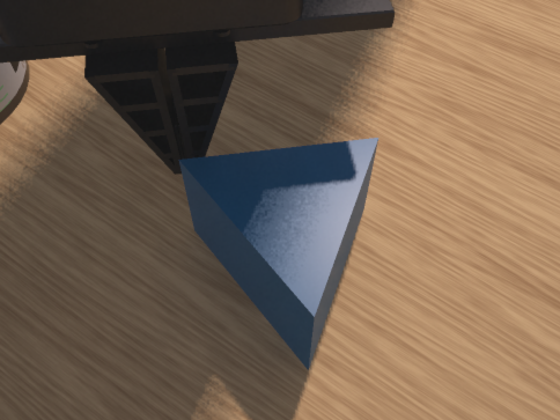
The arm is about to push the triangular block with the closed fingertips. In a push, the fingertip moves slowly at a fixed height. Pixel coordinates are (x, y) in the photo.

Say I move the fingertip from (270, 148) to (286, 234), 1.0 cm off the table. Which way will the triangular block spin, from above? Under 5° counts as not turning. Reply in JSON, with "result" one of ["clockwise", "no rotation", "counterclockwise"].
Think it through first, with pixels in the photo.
In the photo, it goes mostly down.
The center of mass is at (289, 234). Projected to the push's height, it's at (289, 251).
The push's line passes through the center of mass.
Pushing down, through the center of mass, slides it with almost no turn.
Answer: {"result": "no rotation"}
